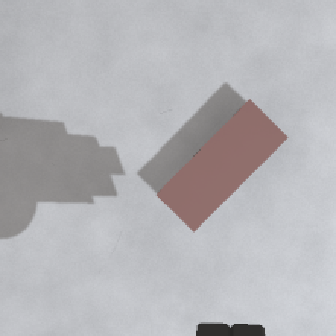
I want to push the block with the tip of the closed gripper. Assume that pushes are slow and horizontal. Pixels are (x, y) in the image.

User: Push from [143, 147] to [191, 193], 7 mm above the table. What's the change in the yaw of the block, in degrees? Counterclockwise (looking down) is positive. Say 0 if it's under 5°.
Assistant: 38
